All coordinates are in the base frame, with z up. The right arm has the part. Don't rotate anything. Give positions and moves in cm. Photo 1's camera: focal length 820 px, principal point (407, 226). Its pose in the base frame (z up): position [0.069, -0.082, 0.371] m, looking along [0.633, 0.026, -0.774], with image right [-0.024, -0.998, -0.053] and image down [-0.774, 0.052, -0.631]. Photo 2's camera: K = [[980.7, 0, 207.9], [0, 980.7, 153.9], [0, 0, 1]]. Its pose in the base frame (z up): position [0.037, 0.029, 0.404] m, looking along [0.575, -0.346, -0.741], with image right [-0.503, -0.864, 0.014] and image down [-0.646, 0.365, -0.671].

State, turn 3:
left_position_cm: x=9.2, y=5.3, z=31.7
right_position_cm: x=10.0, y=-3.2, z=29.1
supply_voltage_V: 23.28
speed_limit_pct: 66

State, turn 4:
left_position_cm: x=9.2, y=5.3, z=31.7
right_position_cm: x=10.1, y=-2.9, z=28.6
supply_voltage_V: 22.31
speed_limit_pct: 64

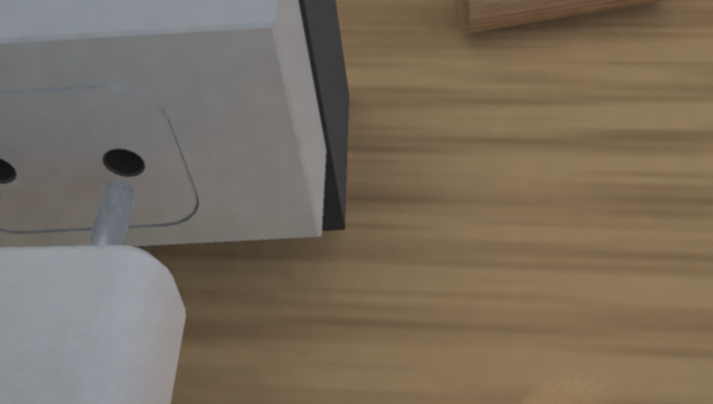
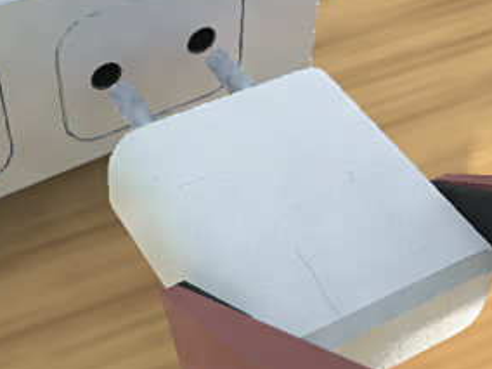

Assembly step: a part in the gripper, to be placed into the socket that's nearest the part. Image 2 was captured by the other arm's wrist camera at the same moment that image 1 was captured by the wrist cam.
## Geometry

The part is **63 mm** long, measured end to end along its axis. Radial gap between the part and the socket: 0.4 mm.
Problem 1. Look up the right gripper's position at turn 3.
x=10.0, y=-3.2, z=29.1

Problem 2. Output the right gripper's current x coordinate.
10.1 cm

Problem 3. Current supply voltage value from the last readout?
22.31 V

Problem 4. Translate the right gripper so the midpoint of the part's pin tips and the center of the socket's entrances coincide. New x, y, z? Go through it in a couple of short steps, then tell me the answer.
Now at x=10.1, y=-2.9, z=28.6
Move by x=0.4, y=0.0, z=0.0
x: 10.1 + 0.4 = 10.5
y: -2.9 + 0.0 = -2.9
z: 28.6 + 0.0 = 28.6
=> x=10.5, y=-2.9, z=28.6

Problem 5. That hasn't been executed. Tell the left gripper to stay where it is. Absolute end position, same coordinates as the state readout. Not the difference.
x=9.2, y=5.3, z=31.7
